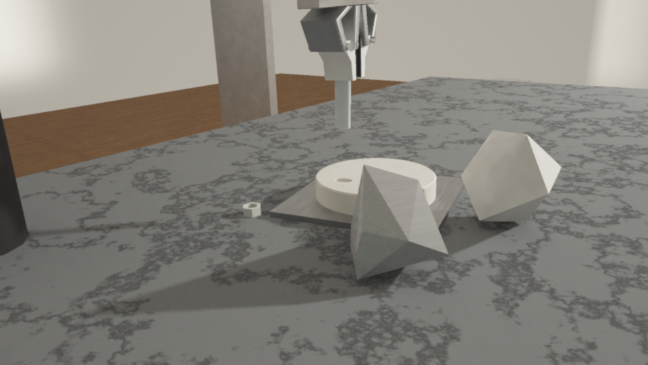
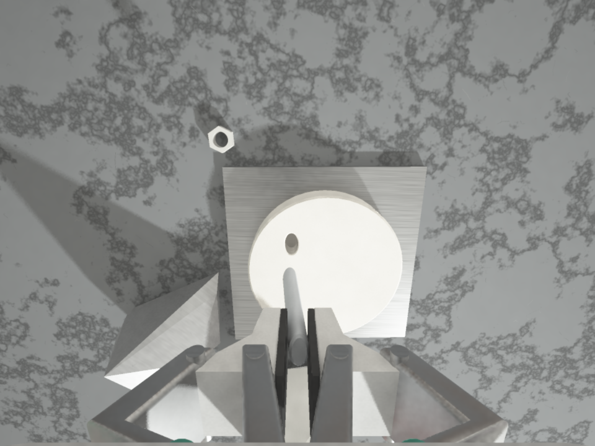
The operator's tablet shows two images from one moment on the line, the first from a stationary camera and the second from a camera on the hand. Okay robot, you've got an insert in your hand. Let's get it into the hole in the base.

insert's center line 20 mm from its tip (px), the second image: (292, 303)

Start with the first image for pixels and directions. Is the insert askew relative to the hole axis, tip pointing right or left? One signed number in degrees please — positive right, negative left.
-1.8

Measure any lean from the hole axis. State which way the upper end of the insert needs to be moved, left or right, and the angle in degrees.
Left, 1.8 degrees
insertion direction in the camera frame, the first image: [0.04, 0.95, 0.32]

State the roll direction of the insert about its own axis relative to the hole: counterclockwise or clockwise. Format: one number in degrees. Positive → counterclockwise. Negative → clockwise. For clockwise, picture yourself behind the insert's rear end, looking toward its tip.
0.0
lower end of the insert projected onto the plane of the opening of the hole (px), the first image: (343, 180)
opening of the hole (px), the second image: (291, 244)

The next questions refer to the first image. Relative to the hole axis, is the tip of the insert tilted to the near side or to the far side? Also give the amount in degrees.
3.4° to the near side

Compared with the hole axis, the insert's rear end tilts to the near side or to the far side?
far side
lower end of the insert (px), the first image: (342, 128)
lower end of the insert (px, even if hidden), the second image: (289, 278)

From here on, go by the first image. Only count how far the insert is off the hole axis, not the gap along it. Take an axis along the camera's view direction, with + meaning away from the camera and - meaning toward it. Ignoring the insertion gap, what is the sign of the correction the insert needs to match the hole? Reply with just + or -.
+

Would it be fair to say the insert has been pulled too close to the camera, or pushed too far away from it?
pulled
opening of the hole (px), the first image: (343, 180)
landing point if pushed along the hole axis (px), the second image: (289, 245)
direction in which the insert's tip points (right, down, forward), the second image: [-0.09, -0.31, 0.95]
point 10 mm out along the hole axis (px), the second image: (291, 251)
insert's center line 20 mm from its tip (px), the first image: (342, 101)

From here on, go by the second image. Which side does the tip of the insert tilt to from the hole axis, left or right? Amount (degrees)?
3.8° left

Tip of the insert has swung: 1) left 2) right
1
